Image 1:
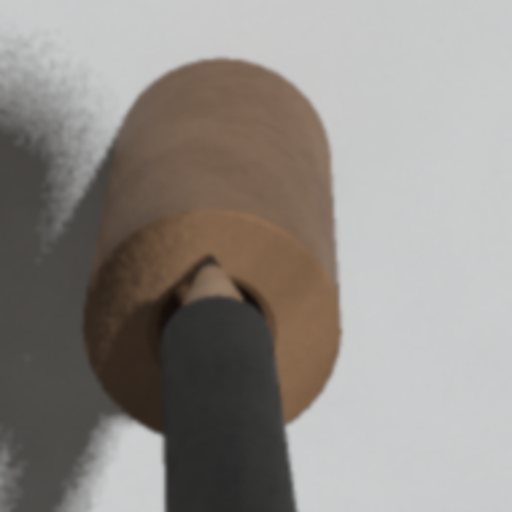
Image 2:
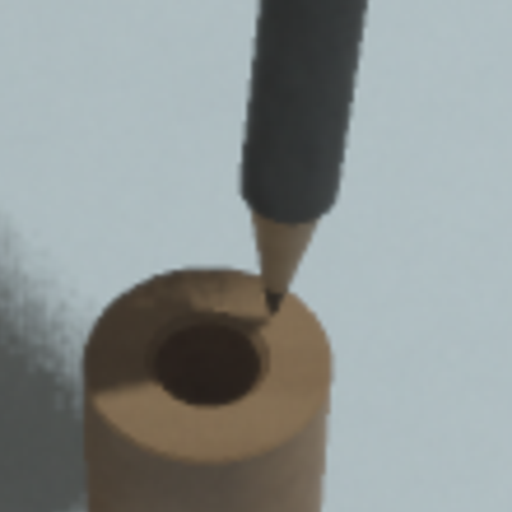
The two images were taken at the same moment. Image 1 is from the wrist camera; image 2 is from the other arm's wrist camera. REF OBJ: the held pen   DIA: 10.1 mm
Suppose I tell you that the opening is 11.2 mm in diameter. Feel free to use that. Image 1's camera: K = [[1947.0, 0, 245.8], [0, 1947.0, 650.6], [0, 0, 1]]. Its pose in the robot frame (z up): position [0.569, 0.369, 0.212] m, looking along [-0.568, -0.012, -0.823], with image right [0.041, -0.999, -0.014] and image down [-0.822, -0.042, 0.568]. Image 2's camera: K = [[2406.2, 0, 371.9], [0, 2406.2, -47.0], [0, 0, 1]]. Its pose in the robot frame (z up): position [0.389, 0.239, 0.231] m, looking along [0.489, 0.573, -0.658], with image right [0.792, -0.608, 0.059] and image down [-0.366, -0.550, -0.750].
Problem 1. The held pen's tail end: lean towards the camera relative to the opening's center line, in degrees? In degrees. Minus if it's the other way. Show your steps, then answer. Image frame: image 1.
Leading end at (210, 259)
30 mm back along its center line: (221, 395)
If it were straight, that would be at (199, 400)
The difference has a component of 6.2 px towards the camera
At about 10.46 px/mm, that's 6.2 / 10.46 = 0.6 mm
Its tail end leans asin(0.6 / 30) = 1° that way, so its leading end points away from the camera
Answer: 1
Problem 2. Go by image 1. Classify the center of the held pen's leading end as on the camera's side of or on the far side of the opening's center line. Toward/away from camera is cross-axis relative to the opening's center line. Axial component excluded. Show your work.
Image 1: leading end at (210, 259), opening at (212, 333)
Image 2: leading end at (272, 311), opening at (207, 358)
Let g be the gap along the axis, d the offset away from image 1's camera, and s the offset to the right in image 1
s ≈ -0.7 mm
In image 1 it looks -7.2 mm out along the axis: 0.43 g + 0.9 d = -7.2
In image 2 it looks 5.0 mm out along the axis: 0.63 g - 0.43 d - 0.65 s = 5.0
Solving: g = 1.3 mm, d = -8.6 mm
Answer: Camera's side
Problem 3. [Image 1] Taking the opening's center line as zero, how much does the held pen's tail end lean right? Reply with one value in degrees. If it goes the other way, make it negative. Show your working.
Leading end at (210, 259)
30 mm back along its center line: (221, 395)
If it were straight, that would be at (199, 400)
The difference has a component of 21.0 px right
At about 11.68 px/mm, that's 21.0 / 11.68 = 1.8 mm
Its tail end leans asin(1.8 / 30) = 3° that way, so its leading end points left
Answer: 3
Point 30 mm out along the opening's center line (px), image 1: (202, 480)
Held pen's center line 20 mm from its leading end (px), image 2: (288, 188)
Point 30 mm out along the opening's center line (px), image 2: (212, 161)
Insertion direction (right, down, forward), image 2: [-0.06, 0.75, 0.66]
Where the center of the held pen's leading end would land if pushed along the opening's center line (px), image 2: (272, 320)
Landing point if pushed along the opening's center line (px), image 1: (210, 254)
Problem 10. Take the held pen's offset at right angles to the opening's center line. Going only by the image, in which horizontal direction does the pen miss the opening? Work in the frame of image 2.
Rightward
